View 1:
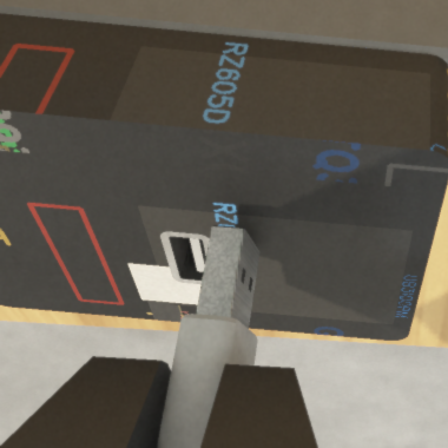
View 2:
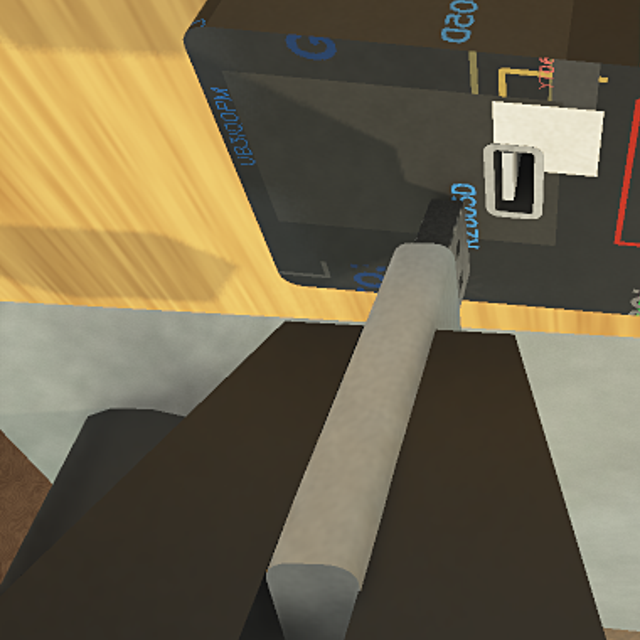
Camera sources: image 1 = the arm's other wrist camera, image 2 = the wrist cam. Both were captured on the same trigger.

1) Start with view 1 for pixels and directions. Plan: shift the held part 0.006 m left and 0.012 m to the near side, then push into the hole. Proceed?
No. That move goes the wrong way. Swing the held part's tail end 3.8° left and 16.8° to the near side, pivoting on its tip. Twist it 4.0° clockwise, as seen from its tail end. Move the held part 0.006 m left and 0.012 m to the far side. Then guide it straight in.
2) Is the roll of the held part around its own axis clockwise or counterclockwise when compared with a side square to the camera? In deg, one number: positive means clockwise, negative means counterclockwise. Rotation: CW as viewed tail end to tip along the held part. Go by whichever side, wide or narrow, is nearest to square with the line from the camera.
-13.8
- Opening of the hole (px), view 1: (190, 259)
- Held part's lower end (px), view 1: (237, 238)
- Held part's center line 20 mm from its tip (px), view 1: (212, 389)
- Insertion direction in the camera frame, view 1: [0.06, -0.76, 0.65]
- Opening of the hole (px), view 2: (514, 183)
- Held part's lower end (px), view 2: (450, 235)
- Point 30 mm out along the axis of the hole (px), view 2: (472, 425)
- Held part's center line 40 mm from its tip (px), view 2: (358, 526)
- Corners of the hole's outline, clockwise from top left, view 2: (493, 149), (534, 153), (533, 214), (495, 210)
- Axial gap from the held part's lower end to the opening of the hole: 0.002 m
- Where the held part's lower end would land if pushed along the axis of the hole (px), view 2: (453, 224)
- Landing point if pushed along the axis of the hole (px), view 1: (239, 227)
